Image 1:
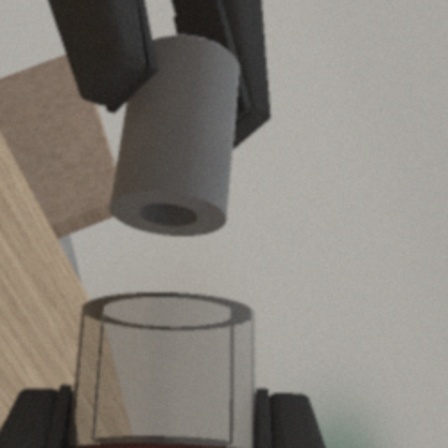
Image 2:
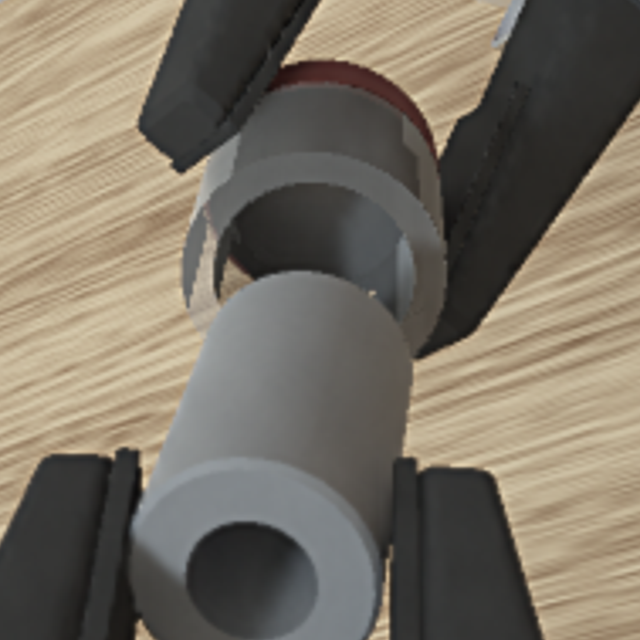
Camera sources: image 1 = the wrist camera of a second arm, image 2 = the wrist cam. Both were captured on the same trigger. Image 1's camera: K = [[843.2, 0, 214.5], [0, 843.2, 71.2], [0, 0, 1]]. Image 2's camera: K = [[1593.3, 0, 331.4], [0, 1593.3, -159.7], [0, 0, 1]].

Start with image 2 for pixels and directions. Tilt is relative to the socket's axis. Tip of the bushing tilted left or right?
Right
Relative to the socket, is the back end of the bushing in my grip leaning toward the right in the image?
No
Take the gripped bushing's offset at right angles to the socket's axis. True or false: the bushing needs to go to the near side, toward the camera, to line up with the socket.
True
